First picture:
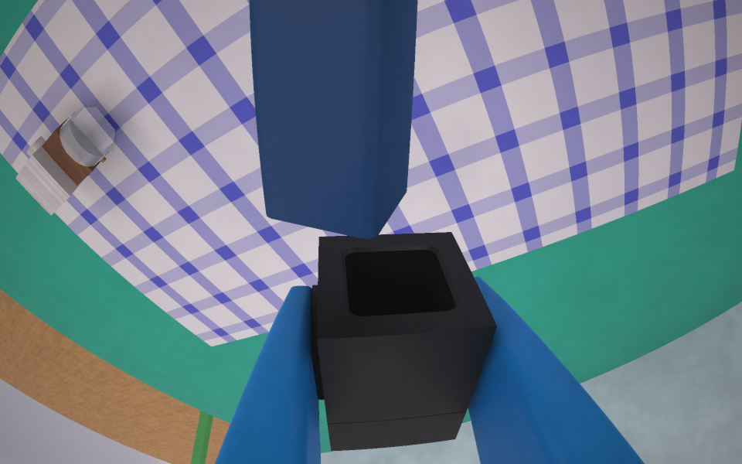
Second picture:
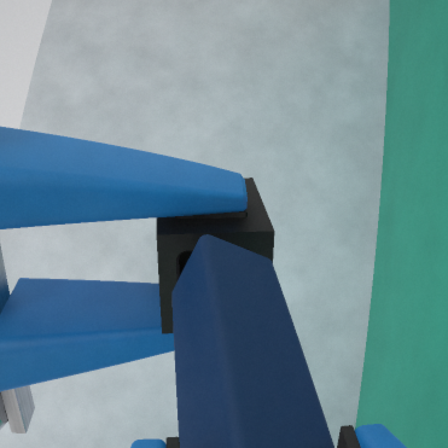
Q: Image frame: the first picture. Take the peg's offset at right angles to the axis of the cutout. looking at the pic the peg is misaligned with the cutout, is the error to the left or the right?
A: to the left
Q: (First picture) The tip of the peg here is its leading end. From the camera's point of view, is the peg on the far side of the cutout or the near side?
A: The near side
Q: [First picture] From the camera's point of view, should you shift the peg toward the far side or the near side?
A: The far side
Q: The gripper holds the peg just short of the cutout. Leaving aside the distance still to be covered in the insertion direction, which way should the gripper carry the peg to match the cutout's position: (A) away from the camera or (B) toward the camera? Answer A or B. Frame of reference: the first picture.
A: A
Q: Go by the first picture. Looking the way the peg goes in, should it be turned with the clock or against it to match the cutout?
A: Against it
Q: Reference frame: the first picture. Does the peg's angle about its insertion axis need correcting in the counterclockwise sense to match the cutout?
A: Yes.
